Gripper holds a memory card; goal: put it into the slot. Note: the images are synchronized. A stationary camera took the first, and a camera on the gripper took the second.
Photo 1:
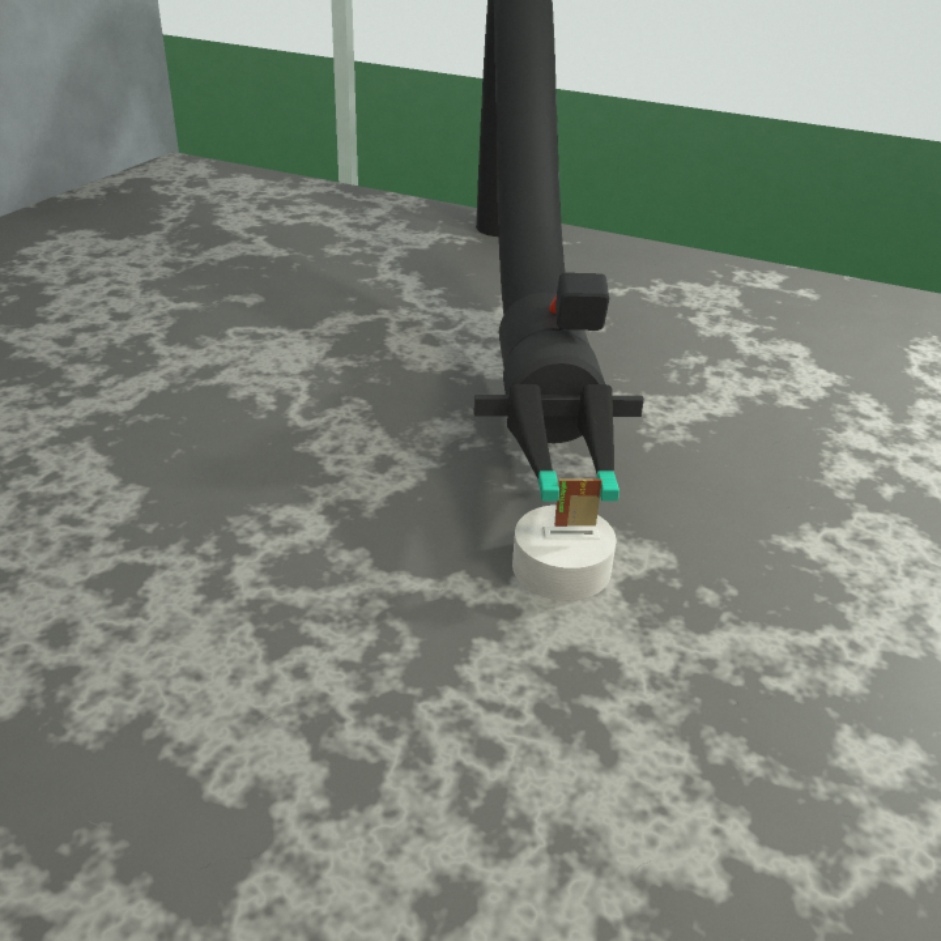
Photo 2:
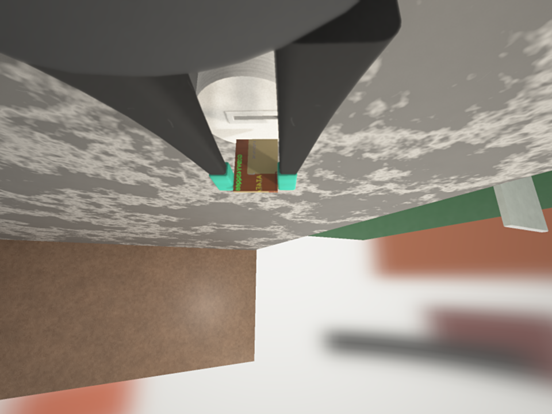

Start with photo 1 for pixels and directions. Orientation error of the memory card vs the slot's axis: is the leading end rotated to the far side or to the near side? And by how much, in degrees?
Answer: 1 deg to the near side
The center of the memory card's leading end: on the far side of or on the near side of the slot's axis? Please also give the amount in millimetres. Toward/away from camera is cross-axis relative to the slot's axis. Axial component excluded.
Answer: 6.1 mm to the near side
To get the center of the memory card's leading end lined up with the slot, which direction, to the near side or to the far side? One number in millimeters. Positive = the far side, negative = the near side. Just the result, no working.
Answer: 6.1
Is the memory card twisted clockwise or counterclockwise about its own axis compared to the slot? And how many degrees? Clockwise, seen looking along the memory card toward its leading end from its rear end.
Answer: 0 deg
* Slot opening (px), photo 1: (571, 532)
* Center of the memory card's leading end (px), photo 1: (575, 525)
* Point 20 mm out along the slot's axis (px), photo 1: (575, 504)
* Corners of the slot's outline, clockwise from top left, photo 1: (549, 530), (592, 530), (593, 533), (550, 533)
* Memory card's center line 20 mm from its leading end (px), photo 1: (578, 497)
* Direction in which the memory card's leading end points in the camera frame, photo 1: [-0.03, 0.83, 0.55]
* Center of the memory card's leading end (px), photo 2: (257, 139)
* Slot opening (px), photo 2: (255, 118)
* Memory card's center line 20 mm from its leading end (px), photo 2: (256, 171)
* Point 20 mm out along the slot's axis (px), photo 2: (255, 150)
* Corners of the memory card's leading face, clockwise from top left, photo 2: (236, 138), (278, 138), (278, 140), (236, 141)
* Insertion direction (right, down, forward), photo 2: [0.00, -0.96, 0.27]
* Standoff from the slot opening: 9.8 mm
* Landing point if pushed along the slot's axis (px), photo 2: (257, 124)
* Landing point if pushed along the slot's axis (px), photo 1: (573, 538)
